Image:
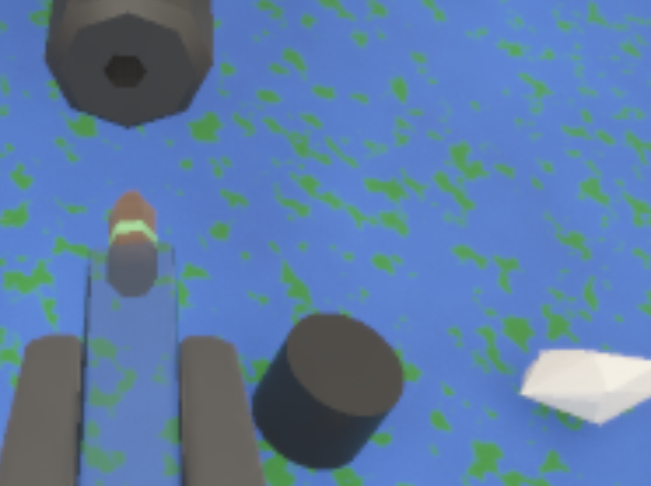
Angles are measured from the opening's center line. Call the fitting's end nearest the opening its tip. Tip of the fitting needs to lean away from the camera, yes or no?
No
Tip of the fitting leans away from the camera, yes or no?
Yes
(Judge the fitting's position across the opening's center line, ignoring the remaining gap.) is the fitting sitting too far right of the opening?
yes
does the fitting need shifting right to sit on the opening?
no
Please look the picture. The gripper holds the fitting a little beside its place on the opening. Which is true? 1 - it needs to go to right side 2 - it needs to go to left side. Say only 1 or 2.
2
